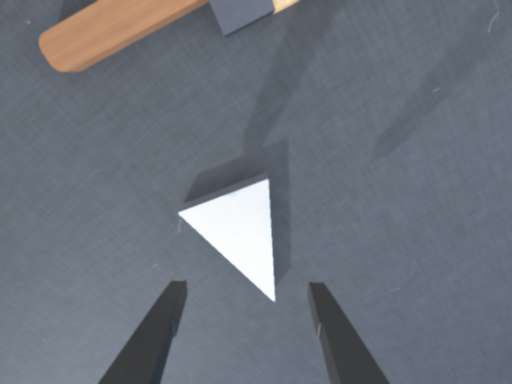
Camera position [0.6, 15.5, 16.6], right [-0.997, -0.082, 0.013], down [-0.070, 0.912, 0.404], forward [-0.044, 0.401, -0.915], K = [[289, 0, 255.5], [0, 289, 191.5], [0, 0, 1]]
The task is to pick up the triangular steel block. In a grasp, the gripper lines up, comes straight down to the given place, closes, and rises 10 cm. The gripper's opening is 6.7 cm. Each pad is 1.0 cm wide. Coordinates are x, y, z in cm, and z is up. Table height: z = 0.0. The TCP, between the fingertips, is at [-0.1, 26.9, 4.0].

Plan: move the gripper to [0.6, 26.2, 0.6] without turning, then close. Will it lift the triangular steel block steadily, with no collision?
Yes.
